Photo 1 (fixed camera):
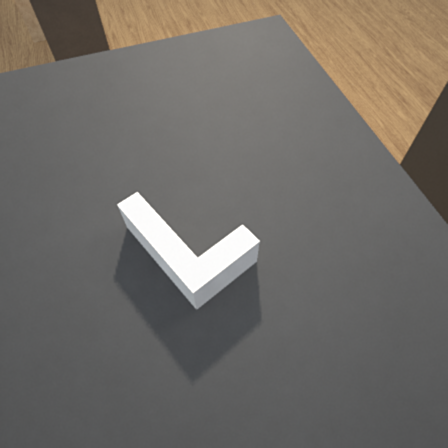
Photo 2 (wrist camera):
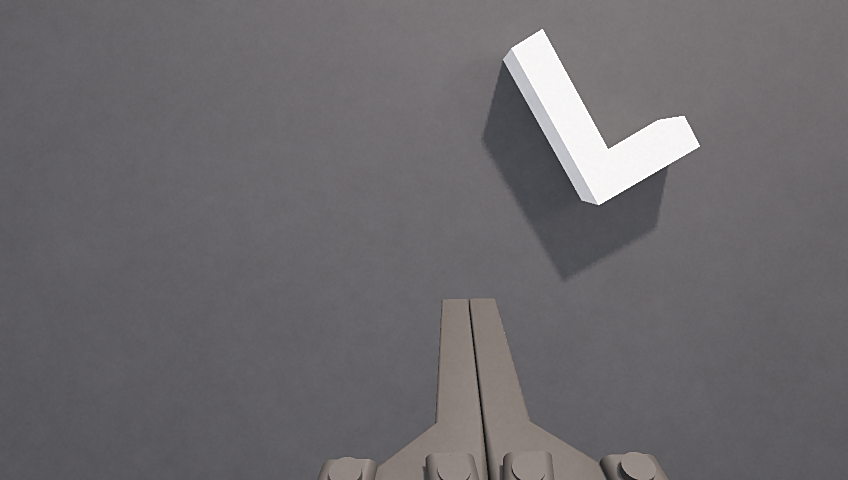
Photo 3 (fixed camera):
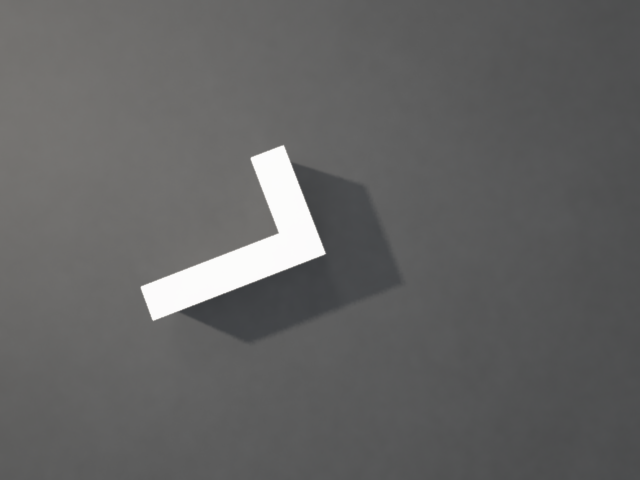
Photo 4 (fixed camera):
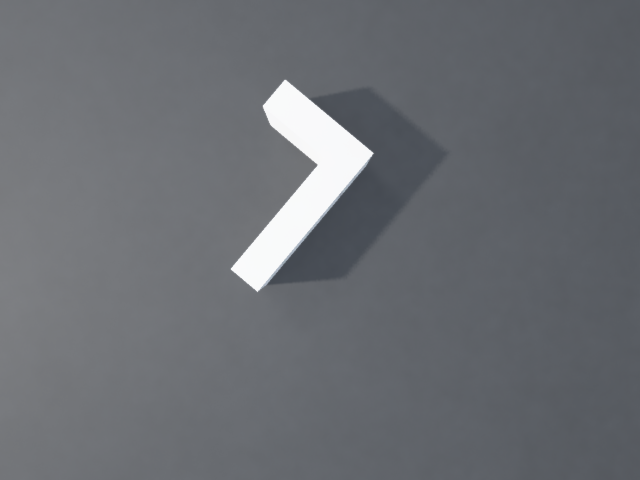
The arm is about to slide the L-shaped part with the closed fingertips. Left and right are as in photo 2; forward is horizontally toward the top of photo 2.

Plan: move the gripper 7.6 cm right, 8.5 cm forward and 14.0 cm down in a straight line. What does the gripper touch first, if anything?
Nothing
